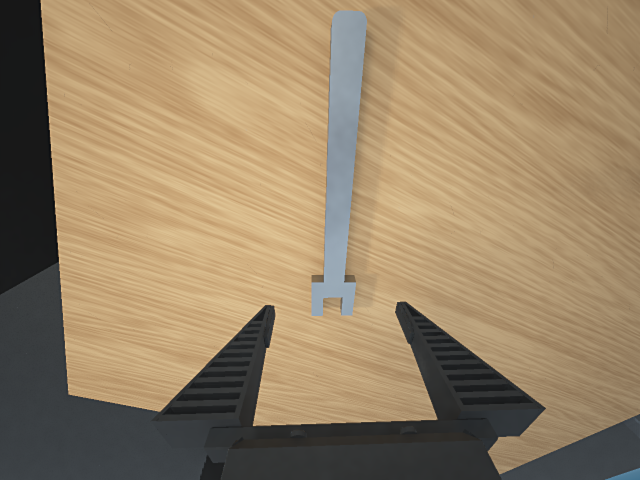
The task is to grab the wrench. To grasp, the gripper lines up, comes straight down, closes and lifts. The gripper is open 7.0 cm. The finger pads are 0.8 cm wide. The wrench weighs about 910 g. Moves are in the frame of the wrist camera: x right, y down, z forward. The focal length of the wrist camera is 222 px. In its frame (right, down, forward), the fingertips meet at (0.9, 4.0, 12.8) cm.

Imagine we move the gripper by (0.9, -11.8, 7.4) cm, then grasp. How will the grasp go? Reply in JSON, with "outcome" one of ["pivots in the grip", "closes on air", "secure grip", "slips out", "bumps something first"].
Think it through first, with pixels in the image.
Open fingertips: (301, 154) and (378, 153)
Their height above the table: 0.7 cm
Way in: clear.
The fingers overlap it by 0.8 cm from their tips.
Width at the pads: 2.4 cm
Once gripped, the pads press on it head-on.
Weight: about 910 g
Center of mass: (336, 221), 6.7 cm horizontally from the middle of where it's gripped
That's more twist than the pads can resist.
Answer: {"outcome": "pivots in the grip"}

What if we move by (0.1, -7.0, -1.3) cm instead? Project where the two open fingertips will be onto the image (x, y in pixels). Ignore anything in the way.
(272, 181) and (407, 179)

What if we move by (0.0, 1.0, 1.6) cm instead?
(280, 317) and (387, 314)

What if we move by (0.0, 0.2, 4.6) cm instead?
(286, 293) and (375, 291)

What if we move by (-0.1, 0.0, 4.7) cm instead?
(286, 291) and (374, 289)

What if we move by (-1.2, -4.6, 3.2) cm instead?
(268, 232) and (364, 230)

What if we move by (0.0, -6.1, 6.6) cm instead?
(290, 216) and (370, 215)

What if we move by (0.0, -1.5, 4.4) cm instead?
(286, 273) and (376, 271)

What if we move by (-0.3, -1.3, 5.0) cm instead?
(283, 274) and (370, 272)
